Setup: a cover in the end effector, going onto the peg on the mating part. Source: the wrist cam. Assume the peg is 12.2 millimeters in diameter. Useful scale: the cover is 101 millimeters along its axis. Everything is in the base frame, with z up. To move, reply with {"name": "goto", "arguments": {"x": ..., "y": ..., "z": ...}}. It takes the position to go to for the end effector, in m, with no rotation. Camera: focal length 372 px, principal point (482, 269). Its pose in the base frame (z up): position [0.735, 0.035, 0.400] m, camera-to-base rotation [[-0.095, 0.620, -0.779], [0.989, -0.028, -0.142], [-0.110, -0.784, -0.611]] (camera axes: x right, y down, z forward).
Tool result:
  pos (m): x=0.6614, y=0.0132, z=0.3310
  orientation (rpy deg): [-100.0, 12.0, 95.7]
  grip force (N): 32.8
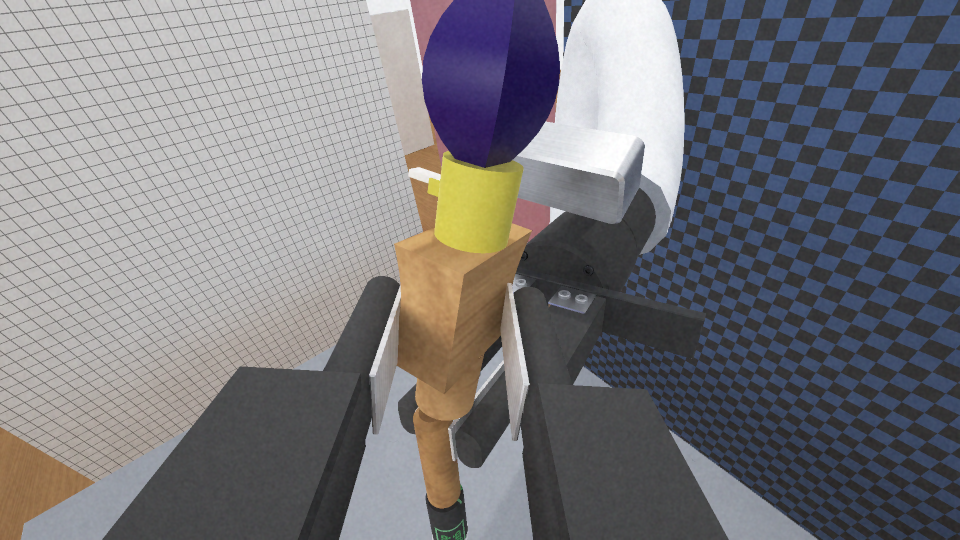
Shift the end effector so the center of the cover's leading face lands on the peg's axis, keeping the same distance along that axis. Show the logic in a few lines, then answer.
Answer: Now at x=0.6614, y=0.0132, z=0.3310
Move by x=0.0003, y=-0.0046, z=0.0003
x: 0.6614 + 0.0003 = 0.6617
y: 0.0132 - 0.0046 = 0.0086
z: 0.3310 + 0.0003 = 0.3313
So: {"name": "goto", "arguments": {"x": 0.6617, "y": 0.0086, "z": 0.3313}}
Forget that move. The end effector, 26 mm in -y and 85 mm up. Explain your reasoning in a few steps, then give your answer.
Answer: Now at x=0.6614, y=0.0132, z=0.3310
Move by x=0.0000, y=-0.0260, z=0.0850
x: 0.6614 + 0.0000 = 0.6614
y: 0.0132 - 0.0260 = -0.0128
z: 0.3310 + 0.0850 = 0.4160
So: {"name": "goto", "arguments": {"x": 0.6614, "y": -0.0128, "z": 0.4160}}
